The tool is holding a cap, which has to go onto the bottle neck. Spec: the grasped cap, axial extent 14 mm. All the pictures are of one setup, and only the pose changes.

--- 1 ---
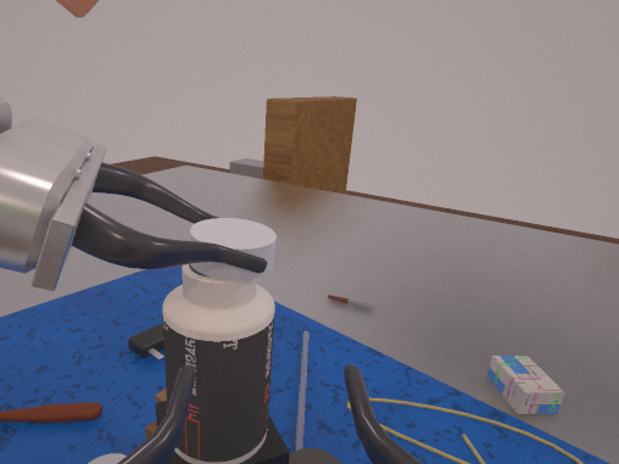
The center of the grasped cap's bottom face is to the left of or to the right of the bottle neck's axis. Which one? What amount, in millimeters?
5.3 mm right

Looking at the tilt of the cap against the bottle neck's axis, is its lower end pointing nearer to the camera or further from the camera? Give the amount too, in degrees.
1 degree further

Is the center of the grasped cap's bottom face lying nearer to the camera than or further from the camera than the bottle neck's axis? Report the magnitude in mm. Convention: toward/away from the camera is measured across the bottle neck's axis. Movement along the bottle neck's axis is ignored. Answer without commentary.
0.7 mm further

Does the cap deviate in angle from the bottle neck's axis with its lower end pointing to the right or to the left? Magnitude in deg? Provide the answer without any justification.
3 degrees left
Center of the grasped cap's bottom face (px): (231, 261)

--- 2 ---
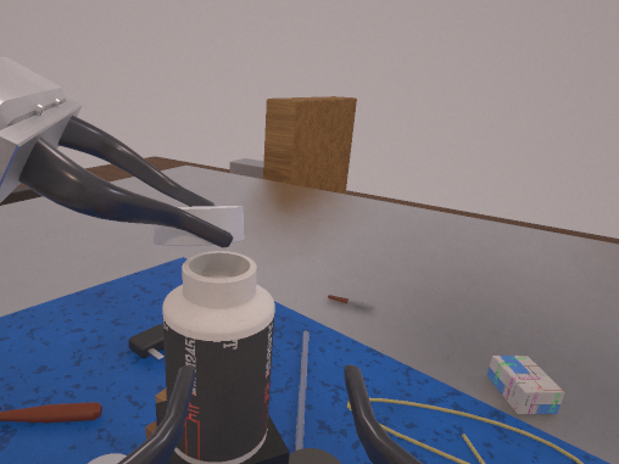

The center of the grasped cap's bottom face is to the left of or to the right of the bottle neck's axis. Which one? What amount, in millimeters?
9.0 mm left

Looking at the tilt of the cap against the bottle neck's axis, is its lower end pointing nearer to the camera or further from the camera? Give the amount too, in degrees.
15 degrees nearer

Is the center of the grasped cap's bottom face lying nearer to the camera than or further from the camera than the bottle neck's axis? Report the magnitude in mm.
4.7 mm nearer

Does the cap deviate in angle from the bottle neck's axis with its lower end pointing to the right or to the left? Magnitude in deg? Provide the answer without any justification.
2 degrees right
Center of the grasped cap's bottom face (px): (199, 240)

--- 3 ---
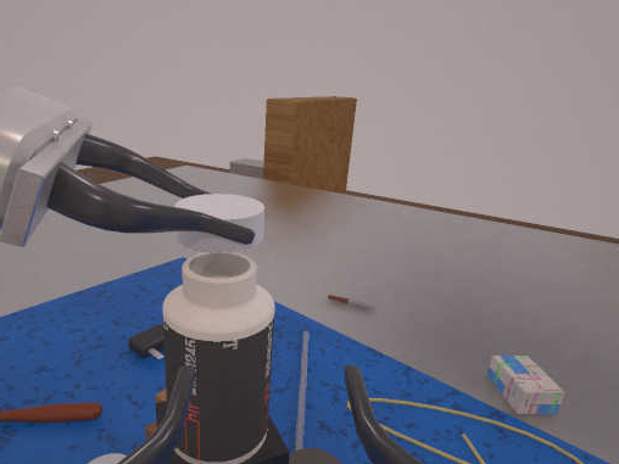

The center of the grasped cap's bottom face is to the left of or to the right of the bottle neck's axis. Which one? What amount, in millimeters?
0.0 mm

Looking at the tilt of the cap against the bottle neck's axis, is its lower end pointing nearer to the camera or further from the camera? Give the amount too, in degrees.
0 degrees

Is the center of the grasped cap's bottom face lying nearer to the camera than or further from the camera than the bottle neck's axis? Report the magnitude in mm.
0.0 mm

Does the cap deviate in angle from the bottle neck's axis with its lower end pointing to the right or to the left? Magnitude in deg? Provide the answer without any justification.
0 degrees
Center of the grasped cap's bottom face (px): (220, 236)
